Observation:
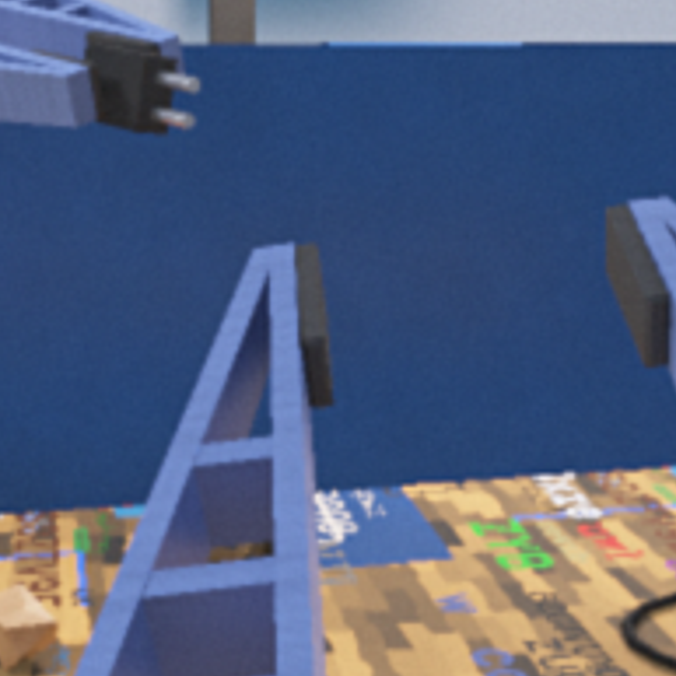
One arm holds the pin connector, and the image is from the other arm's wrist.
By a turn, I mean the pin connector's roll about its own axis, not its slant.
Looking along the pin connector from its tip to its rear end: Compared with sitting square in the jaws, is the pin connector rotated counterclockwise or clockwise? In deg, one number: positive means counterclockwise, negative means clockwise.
-22

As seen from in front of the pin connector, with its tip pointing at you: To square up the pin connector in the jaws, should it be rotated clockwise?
No

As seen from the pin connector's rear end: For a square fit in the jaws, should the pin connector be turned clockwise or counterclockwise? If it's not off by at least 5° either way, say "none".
Clockwise

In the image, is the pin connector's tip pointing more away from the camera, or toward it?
Toward

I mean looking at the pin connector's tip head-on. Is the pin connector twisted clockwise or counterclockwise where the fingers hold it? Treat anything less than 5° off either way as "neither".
Clockwise
